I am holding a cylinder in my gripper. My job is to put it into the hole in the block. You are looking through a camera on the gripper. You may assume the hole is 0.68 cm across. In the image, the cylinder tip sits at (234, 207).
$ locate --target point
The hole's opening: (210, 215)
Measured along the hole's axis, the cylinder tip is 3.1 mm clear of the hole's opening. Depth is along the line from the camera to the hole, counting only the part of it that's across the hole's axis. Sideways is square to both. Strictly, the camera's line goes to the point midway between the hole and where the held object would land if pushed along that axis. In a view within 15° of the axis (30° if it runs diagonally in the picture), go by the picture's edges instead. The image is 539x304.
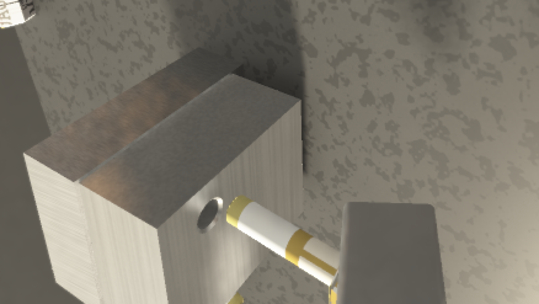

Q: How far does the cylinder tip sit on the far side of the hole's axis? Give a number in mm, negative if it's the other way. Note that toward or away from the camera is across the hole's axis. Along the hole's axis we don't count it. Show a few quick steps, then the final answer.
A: Tip at (234, 207), hole at (210, 215)
Gap along the axis ≈ 3.1 mm
Pushed straight in, it lands at (224, 202)
Its miss has a component of 6.3 px away from the camera
Scale that way ≈ 2.22 px/mm
Offset = 6.3 / 2.22 = 2.8 mm
So: 2.8

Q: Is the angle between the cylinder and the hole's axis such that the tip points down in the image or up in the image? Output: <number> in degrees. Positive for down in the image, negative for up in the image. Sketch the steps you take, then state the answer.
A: Tip at (234, 207)
20 mm back along its center line: (302, 248)
If it were straight, that would be at (303, 243)
The difference has a component of 5.4 px down in the image
At about 5.18 px/mm, that's 5.4 / 5.18 = 1.0 mm
Its back end leans asin(1.0 / 20) = 3° that way, so its tip points up in the image
So: -3

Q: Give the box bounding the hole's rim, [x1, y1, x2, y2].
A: [199, 200, 220, 230]

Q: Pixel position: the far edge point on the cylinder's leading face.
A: (239, 210)

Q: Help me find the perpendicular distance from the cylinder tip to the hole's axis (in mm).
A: 4.7 mm
